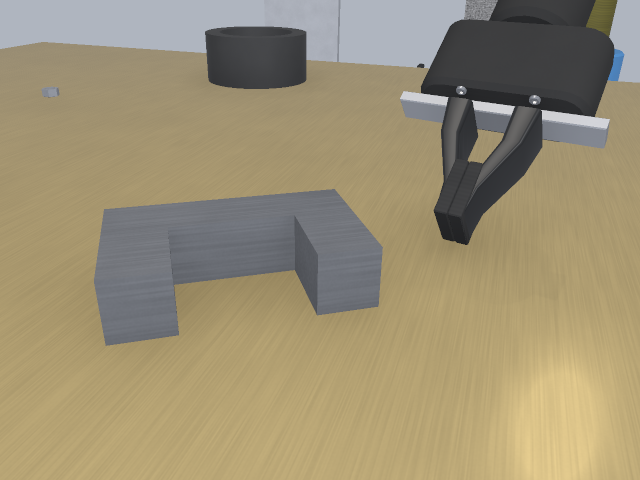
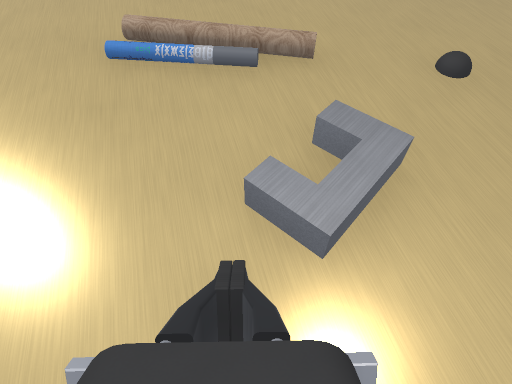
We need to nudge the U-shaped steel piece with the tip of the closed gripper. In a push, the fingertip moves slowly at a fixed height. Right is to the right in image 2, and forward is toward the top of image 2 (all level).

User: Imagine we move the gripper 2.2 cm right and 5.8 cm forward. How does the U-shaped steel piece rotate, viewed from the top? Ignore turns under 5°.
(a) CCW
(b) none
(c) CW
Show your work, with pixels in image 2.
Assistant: The push goes from (233, 284) to (273, 194).
In image 2, it goes mostly up.
The center of mass is at (336, 174).
The push's line passes left of the center of mass.
Pushing up, left of the center of mass, turns it clockwise.
Answer: c

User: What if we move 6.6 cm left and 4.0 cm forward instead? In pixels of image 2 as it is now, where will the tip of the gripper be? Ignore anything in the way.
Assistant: (121, 218)
